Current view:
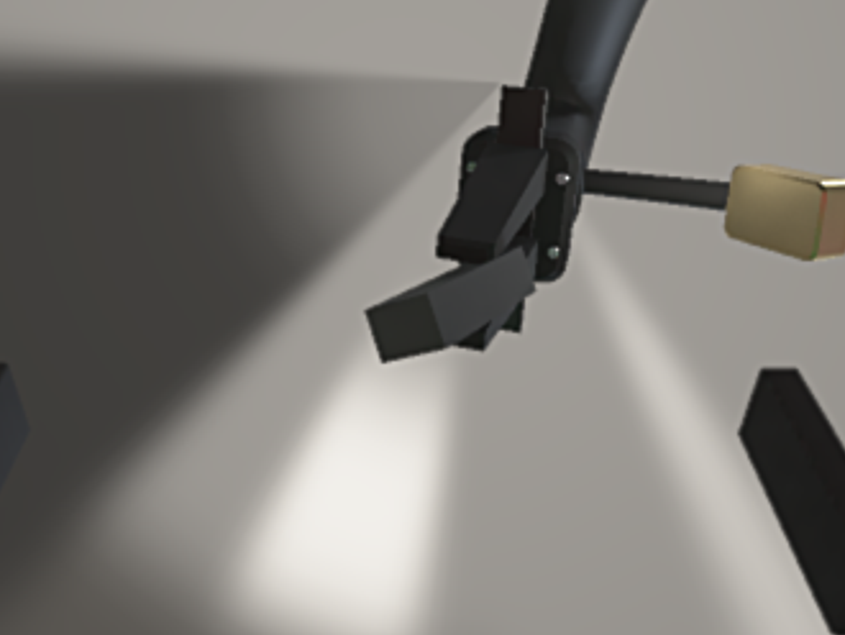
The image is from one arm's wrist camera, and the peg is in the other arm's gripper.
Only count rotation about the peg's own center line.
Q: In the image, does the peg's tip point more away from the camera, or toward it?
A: Toward
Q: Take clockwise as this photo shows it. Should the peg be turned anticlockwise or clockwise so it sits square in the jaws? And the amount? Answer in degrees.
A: 27.2° clockwise
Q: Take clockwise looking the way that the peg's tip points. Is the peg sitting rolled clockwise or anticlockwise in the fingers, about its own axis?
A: Clockwise
